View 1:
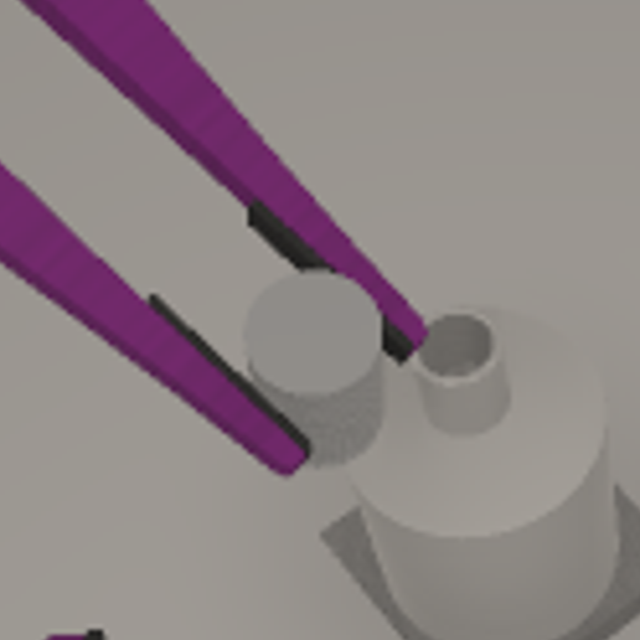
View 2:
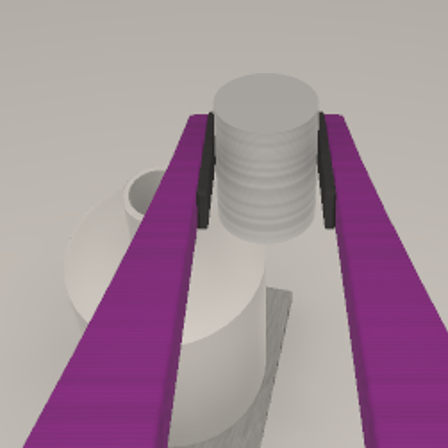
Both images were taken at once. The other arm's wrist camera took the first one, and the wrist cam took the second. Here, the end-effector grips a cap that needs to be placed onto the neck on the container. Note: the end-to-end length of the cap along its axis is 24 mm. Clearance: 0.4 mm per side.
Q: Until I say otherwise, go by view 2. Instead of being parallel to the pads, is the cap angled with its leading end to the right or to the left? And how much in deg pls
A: 0 deg
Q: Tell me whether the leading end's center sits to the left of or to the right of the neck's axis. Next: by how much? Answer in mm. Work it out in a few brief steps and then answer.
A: Leading end at (266, 210), neck at (157, 193)
Gap along the axis ≈ 3.0 mm
Pushed straight on, it lands at (266, 220)
Its miss has a component of 106.9 px to the right
Scale that way ≈ 5.3 px/mm
Offset = 106.9 / 5.3 = 20.2 mm
=> 20.2 mm right
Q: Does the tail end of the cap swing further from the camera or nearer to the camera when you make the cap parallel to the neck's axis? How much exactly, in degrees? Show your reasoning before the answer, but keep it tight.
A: If it were straight, the cap would be seen about 37° from end-on
It's seen about 48° from end-on
Its tail end leans 48 - 37 = 11° further from the camera, so its leading end points nearer to the camera
=> 11 deg nearer
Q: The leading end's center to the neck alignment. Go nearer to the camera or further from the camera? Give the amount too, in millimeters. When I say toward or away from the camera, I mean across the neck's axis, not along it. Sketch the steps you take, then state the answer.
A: View 2: leading end at (266, 210), neck at (157, 193)
View 1: leading end at (320, 410), neck at (454, 345)
Let g be the gap along the axis, d the offset away from view 2's camera, and s the offset to the right in view 2
s ≈ 20.2 mm
In view 2 it looks -6.2 mm out along the axis: 0.62 g + 0.78 d - 0.07 s = -6.2
In view 1 it looks -4.7 mm out along the axis: 0.57 g - 0.6 d - 0.57 s = -4.7
Solving: g = 3.0 mm, d = -8.5 mm
=> 8.5 mm further
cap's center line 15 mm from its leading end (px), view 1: (316, 363)
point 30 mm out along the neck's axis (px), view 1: (426, 218)
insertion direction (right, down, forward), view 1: [0.07, 0.49, 0.87]
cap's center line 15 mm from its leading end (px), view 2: (266, 145)
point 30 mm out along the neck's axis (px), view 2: (142, 81)
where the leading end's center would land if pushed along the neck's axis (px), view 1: (324, 421)
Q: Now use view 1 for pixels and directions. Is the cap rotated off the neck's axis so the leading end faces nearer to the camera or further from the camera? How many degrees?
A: 9 deg further
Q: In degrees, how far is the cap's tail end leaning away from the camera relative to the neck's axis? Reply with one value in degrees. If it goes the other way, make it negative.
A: -9
